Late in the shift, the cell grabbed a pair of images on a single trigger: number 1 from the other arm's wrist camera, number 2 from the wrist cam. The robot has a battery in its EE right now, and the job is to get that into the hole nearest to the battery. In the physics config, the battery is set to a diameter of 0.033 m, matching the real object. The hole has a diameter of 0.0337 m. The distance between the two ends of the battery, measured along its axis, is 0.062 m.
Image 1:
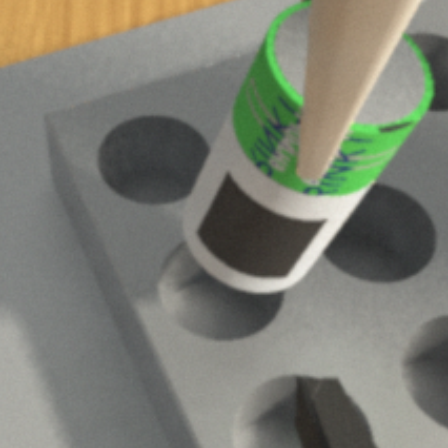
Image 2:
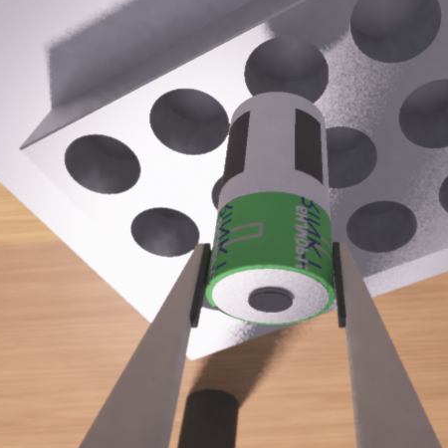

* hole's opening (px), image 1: (221, 284)
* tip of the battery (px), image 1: (248, 232)
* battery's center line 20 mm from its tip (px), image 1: (276, 185)
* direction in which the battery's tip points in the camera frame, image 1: [-0.19, 0.54, 0.82]
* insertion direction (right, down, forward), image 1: [0.02, 0.58, 0.82]
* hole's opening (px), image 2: (286, 75)
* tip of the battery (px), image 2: (277, 126)
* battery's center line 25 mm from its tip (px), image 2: (275, 184)
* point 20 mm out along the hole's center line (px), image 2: (285, 101)
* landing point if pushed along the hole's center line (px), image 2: (280, 85)
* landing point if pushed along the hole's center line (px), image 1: (238, 294)
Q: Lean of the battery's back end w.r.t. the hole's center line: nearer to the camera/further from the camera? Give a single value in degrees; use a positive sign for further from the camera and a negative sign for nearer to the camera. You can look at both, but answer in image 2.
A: 12.5
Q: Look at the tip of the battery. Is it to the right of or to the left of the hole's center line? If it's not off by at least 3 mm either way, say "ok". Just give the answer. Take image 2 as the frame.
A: ok
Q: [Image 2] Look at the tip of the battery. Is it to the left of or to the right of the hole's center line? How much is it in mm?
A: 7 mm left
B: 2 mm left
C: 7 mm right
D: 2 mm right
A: B
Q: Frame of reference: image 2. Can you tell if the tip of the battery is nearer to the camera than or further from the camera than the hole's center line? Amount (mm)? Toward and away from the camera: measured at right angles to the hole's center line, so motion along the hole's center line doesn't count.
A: further, 5 mm
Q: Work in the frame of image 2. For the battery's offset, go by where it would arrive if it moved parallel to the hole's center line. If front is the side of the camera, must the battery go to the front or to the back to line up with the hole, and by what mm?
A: To the front, 5 mm.
